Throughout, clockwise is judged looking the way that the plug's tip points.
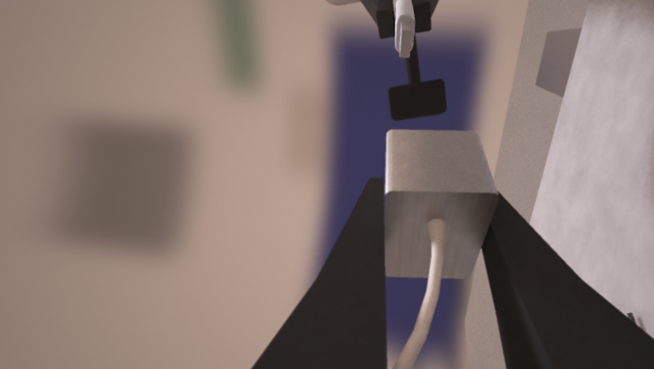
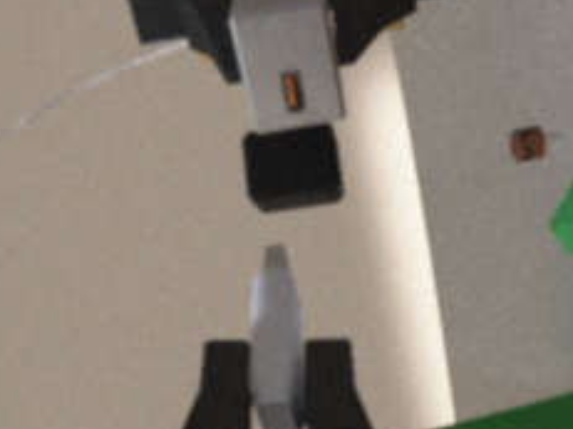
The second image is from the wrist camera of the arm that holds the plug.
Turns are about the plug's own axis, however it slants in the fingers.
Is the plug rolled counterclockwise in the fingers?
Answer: Yes
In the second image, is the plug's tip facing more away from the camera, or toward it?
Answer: Away
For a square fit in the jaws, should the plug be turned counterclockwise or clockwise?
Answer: Clockwise
